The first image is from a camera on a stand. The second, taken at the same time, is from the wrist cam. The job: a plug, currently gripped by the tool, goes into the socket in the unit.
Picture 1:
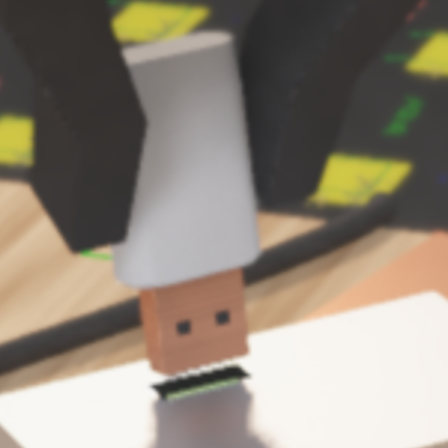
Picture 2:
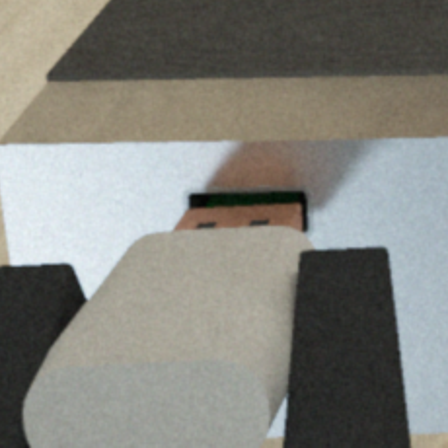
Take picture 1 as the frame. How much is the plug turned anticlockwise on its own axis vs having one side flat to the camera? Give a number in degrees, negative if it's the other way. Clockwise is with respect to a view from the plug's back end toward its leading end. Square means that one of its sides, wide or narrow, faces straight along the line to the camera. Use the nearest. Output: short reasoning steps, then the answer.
Across its leading end, its midline runs from (156, 375) to (243, 352)
Square to the camera, that would run from (151, 369) to (249, 357)
So it's rolled about 25° anticlockwise
=> 25

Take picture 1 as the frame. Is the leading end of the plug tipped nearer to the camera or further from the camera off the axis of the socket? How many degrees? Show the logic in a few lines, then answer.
Leading end at (200, 363)
30 mm back along its center line: (171, 124)
If it were straight, that would be at (191, 135)
The difference has a component of 14.4 px further from the camera
At about 3.18 px/mm, that's 14.4 / 3.18 = 4.5 mm
Its back end leans asin(4.5 / 30) = 9° that way, so its leading end points nearer to the camera
=> 9° nearer

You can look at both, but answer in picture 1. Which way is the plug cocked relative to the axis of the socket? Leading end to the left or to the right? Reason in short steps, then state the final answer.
Leading end at (200, 363)
30 mm back along its center line: (171, 124)
If it were straight, that would be at (191, 135)
The difference has a component of 19.6 px to the left
At about 8.41 px/mm, that's 19.6 / 8.41 = 2.3 mm
Its back end leans asin(2.3 / 30) = 4° that way, so its leading end points to the right
=> right

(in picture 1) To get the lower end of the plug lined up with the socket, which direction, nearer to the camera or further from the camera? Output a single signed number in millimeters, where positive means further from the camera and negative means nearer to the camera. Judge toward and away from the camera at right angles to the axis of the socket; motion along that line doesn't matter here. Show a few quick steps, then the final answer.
Picture 1: leading end at (200, 363), socket at (200, 381)
Picture 2: leading end at (244, 226), socket at (248, 213)
Let g be the gap along the axis, d the offset away from picture 1's camera, and s the offset to the right in picture 1
s ≈ 0.0 mm
In picture 1 it looks 2.1 mm out along the axis: 0.9 g + 0.44 d = 2.1
In picture 2 it looks 1.4 mm out along the axis: 0.5 g - 0.86 d + 0.08 s = 1.4
Solving: g = 2.4 mm, d = -0.2 mm
=> 0.2

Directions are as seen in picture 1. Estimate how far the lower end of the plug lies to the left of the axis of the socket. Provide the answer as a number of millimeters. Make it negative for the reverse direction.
0.0

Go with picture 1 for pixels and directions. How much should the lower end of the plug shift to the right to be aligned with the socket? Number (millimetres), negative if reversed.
0.0

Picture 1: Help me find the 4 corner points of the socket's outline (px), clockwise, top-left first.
(144, 384), (237, 362), (256, 377), (162, 400)

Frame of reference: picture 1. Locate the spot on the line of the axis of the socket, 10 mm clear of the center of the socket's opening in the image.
(197, 306)

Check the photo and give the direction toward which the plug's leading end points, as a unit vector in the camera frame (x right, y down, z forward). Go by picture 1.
[0.11, 0.97, 0.22]

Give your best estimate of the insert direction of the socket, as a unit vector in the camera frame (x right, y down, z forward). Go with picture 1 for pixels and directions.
[0.03, 0.93, 0.37]

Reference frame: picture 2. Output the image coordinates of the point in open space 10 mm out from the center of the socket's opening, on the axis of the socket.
(232, 263)

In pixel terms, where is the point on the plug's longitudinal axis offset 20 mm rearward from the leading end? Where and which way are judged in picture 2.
(204, 305)

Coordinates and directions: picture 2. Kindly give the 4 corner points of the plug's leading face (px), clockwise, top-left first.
(185, 208), (300, 202), (303, 244), (188, 250)

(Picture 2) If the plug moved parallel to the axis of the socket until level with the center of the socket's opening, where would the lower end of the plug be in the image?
(248, 215)

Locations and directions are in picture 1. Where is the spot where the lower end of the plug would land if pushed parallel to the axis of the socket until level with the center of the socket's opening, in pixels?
(201, 382)

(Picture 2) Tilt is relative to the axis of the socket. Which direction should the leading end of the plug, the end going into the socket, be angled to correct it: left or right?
left

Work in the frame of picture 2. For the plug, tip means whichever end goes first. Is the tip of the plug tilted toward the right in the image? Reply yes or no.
yes
